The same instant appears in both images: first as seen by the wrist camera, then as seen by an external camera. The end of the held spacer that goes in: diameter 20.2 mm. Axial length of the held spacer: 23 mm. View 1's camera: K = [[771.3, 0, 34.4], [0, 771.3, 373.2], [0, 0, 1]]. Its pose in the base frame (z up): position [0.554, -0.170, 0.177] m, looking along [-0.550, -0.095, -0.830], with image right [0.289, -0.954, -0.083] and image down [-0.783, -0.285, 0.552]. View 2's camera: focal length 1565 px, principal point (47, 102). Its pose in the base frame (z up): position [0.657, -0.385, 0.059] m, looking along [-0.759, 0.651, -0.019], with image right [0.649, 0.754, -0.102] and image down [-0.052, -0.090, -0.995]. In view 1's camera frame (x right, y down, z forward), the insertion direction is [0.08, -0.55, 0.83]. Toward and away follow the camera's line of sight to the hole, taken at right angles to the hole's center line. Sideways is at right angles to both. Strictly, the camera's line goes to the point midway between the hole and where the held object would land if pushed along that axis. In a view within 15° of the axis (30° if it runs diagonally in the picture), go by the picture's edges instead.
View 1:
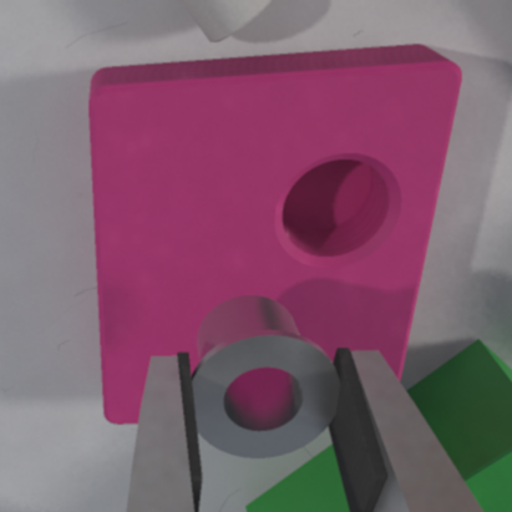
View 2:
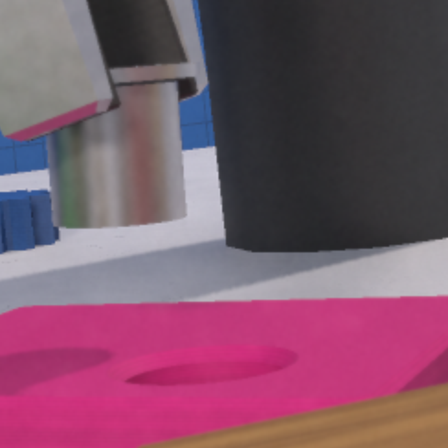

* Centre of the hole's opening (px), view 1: (337, 213)
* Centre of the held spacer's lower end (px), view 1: (246, 338)
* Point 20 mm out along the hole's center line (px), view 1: (362, 253)
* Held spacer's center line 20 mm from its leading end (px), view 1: (260, 391)
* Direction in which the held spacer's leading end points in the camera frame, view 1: [0.09, -0.53, 0.84]
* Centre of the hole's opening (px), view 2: (202, 364)
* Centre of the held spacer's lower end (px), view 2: (119, 220)
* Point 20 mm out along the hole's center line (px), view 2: (187, 216)
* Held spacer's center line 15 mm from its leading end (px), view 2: (112, 121)
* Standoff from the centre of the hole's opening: 18 mm
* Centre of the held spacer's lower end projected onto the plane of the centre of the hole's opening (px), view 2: (131, 336)
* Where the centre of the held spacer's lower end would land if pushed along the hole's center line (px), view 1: (234, 298)

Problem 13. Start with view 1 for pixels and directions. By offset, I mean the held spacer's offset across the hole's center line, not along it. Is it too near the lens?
No
